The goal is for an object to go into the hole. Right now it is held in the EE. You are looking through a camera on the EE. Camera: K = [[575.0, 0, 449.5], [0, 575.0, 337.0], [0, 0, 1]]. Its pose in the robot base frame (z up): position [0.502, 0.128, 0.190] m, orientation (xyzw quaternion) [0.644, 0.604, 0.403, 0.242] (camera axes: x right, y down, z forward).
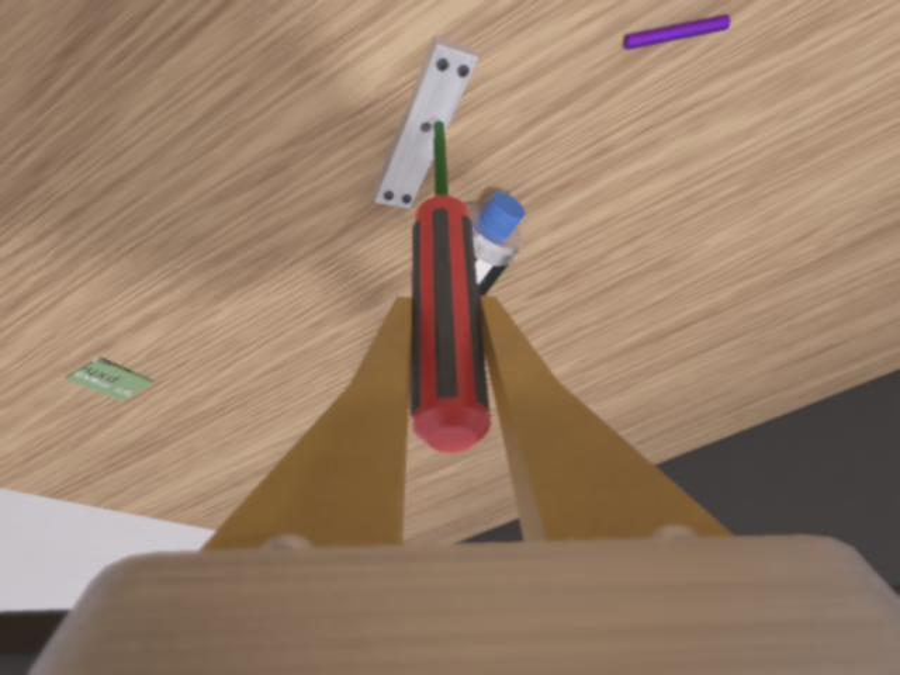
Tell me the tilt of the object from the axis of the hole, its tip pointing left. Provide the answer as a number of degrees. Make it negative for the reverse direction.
-9
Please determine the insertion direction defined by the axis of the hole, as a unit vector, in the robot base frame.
[0.00, 0.00, -1.00]
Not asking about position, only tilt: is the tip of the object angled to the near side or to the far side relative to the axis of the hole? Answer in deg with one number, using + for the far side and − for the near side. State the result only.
9
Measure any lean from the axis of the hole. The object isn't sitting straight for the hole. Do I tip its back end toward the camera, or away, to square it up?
Away
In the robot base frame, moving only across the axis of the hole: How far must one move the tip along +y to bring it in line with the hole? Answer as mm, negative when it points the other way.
-2.8
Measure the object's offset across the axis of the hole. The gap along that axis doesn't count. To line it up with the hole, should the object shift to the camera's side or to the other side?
the other side
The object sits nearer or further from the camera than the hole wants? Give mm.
Nearer, 5.1 mm.
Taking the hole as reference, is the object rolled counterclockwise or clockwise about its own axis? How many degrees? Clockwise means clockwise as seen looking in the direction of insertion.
Unclear from this view: probably between 14 degrees counterclockwise and 47 degrees counterclockwise. A closer look or another angle would help.
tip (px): (438, 125)
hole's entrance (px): (425, 127)
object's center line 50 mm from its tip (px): (442, 210)
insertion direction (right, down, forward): [-0.23, -0.80, 0.56]
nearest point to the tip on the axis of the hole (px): (430, 141)
